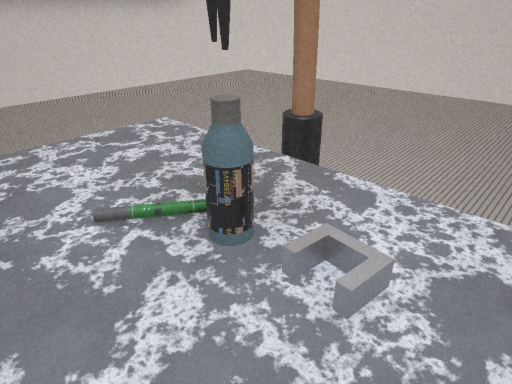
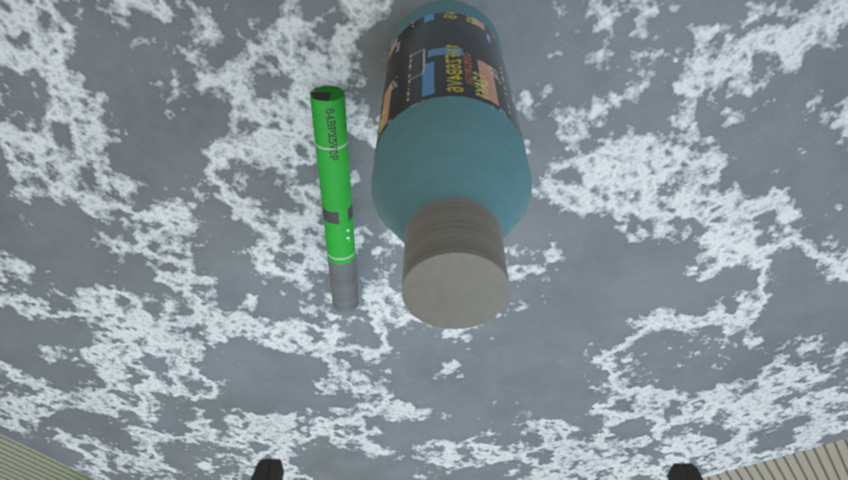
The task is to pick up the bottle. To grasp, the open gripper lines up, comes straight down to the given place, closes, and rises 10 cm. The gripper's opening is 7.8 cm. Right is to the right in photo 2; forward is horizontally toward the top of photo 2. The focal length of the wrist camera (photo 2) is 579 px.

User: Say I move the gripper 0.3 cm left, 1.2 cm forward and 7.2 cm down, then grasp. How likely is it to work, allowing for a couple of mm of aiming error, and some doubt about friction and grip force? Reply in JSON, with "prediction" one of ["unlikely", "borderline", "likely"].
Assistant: {"prediction": "borderline"}

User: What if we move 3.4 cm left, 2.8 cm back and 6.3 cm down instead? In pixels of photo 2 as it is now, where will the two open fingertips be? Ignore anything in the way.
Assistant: [230, 319] and [476, 322]
